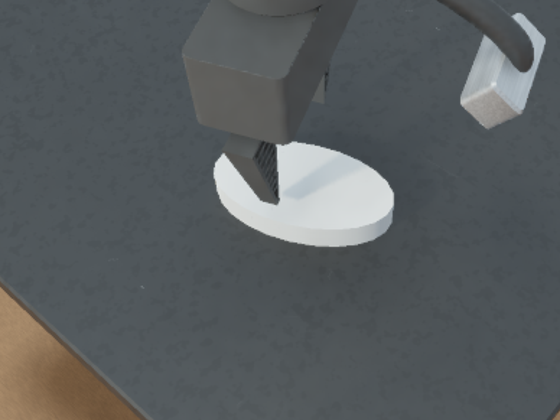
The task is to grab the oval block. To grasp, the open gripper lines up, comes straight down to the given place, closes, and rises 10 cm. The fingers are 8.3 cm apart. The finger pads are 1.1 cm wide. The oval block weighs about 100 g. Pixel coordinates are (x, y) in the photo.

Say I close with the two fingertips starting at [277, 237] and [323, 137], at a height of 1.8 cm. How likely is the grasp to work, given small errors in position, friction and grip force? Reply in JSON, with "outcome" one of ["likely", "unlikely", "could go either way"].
{"outcome": "could go either way"}
